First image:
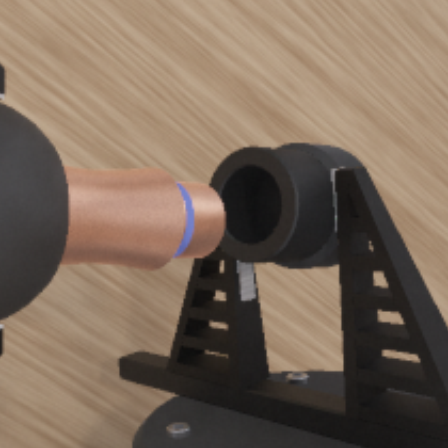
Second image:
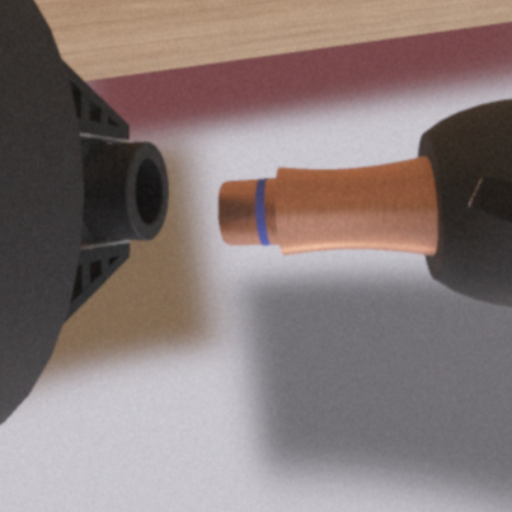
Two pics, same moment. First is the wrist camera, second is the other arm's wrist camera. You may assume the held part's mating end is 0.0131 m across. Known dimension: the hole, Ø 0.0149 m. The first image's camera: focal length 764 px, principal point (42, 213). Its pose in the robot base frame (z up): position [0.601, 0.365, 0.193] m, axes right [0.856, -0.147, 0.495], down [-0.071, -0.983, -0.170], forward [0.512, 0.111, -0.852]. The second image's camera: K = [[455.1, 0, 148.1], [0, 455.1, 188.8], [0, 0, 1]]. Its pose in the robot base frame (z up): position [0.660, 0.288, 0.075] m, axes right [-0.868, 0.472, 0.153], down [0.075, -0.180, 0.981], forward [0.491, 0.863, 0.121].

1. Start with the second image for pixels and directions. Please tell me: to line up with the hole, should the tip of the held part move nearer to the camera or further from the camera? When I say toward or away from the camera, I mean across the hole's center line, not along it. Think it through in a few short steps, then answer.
The second image: tip at (225, 213), hole at (150, 191)
The first image: tip at (199, 220), hole at (248, 205)
Let g be the gap along the axis, d the offset away from the second image's camera, and s the offset downward in the second image
s ≈ 4.6 mm
In the second image it looks 15.2 mm out along the axis: 0.91 g + 0.42 d - 0.01 s = 15.2
In the first image it looks 2.9 mm across the axis (down is positive): -1.0 d + 0.01 s = 2.9
Solving: g = 18.1 mm, d = -2.9 mm
Final answer: further

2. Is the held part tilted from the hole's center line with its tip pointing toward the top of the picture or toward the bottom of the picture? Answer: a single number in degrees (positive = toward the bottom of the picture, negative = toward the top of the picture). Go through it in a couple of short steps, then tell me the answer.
Tip at (225, 213)
30 mm back along its center line: (392, 206)
If it were straight, that would be at (393, 216)
The difference has a component of 9.0 px toward the top of the picture
At about 5.69 px/mm, that's 9.0 / 5.69 = 1.6 mm
Its tail end leans asin(1.6 / 30) = 3° that way, so its tip points toward the bottom of the picture
Final answer: 3
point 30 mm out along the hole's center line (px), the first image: (129, 202)
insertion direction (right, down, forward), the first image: [0.82, 0.01, 0.57]
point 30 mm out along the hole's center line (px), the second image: (288, 190)
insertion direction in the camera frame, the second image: [-0.91, 0.01, 0.42]
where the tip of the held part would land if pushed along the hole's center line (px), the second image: (145, 211)
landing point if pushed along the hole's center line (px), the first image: (267, 220)
